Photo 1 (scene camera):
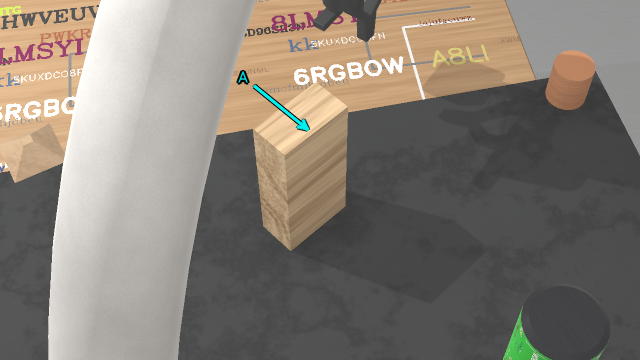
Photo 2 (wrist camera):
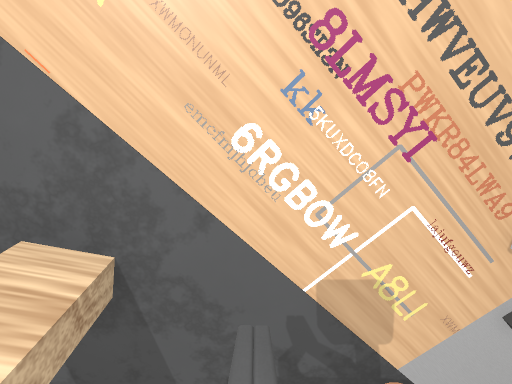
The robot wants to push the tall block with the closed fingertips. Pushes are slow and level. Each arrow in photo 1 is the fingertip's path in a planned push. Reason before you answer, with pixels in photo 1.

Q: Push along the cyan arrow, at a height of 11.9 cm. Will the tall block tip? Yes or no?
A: Center of mass: (302, 170)
Path: (254, 86) to (307, 128)
The push is 11.9 cm up, and the edge of the base is 1.6 cm past the center of mass.
Tipping takes table friction over about 0.1, and most tables have more.
Answer: Yes
